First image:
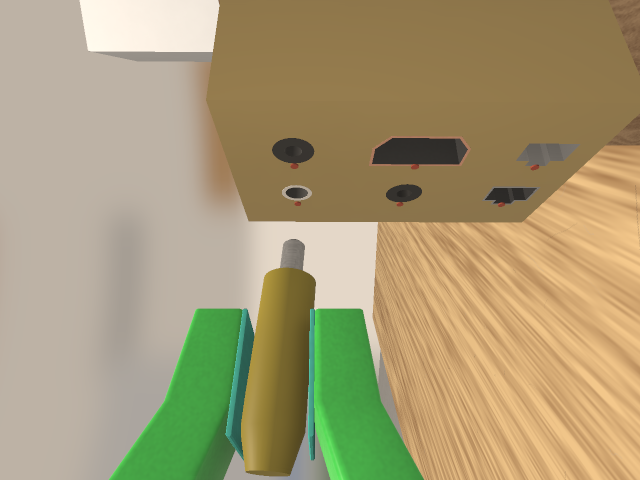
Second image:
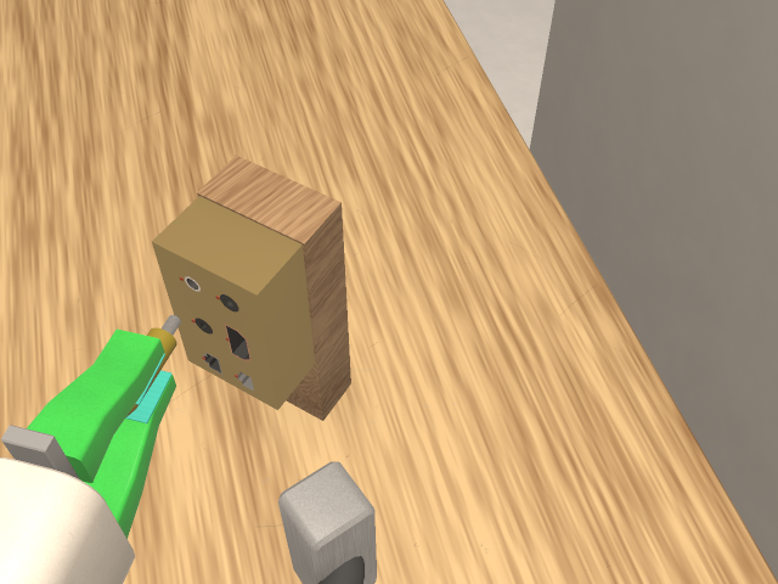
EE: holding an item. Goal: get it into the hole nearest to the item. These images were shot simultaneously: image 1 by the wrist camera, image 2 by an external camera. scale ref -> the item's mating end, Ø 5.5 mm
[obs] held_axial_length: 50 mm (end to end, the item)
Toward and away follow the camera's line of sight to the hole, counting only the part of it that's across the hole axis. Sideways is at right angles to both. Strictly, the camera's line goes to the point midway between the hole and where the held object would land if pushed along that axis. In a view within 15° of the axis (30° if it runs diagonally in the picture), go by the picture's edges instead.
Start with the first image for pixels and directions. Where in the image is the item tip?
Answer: [294, 243]
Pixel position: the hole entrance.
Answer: [296, 193]
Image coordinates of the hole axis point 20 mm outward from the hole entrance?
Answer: [295, 260]
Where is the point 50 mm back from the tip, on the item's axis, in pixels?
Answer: [267, 473]
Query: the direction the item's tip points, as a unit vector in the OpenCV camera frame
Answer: [0.06, -0.81, 0.59]
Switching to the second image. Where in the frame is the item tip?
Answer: [175, 318]
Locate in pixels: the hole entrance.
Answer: [192, 284]
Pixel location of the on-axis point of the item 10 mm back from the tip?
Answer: [164, 336]
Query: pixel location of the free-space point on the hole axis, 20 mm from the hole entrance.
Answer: [161, 316]
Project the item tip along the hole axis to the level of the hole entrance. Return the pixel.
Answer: [203, 289]
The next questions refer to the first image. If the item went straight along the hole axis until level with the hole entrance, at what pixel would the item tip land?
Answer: [296, 182]
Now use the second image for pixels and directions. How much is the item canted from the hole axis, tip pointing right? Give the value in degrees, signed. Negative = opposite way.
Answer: -9
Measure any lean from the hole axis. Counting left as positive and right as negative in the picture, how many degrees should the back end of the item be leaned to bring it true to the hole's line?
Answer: 9°
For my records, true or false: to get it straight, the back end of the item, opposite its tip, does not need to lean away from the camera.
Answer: False
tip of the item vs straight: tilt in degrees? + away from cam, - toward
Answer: +10°
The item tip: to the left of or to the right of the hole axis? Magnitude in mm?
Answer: Right, 4.8 mm
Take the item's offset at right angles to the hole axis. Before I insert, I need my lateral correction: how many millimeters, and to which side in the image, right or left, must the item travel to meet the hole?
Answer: 4.8 mm, left
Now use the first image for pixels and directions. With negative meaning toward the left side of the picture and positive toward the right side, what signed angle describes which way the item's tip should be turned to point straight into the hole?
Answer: -4°
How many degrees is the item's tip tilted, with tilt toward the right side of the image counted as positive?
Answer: 4°
